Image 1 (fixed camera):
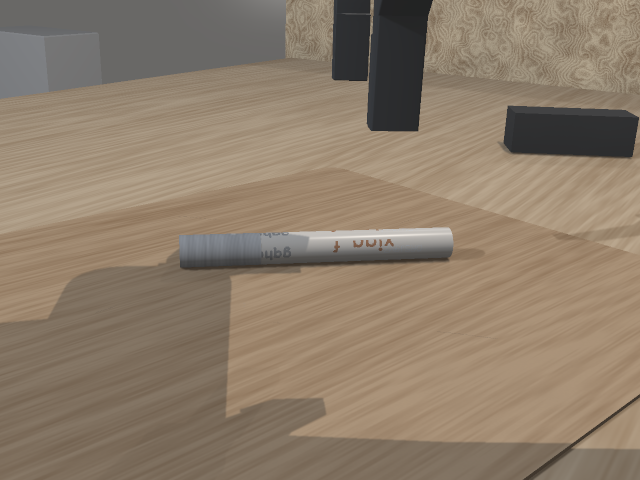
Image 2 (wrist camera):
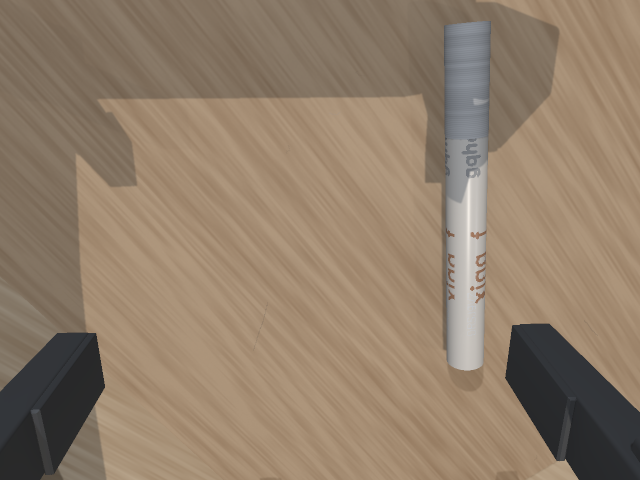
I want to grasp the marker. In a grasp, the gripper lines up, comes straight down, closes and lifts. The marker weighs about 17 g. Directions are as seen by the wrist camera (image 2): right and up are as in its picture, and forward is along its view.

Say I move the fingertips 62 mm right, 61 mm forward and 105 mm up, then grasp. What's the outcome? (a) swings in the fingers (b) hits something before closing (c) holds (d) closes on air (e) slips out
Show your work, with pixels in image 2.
Open fingertips: (342, 34) and (617, 33)
Their height above the table: 4 mm
Way in: clear.
The fingers overlap it by 12 mm from their tips.
Width at the pads: 15 mm
Once gripped, the pads press on it head-on.
Weight: about 17 g
Center of mass: (465, 209), 66 mm horizontally from the middle of where it's gripped
The pads can hold that.
Answer: c

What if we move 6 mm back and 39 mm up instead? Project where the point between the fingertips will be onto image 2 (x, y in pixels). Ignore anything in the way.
(306, 199)

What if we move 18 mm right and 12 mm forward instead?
(375, 346)
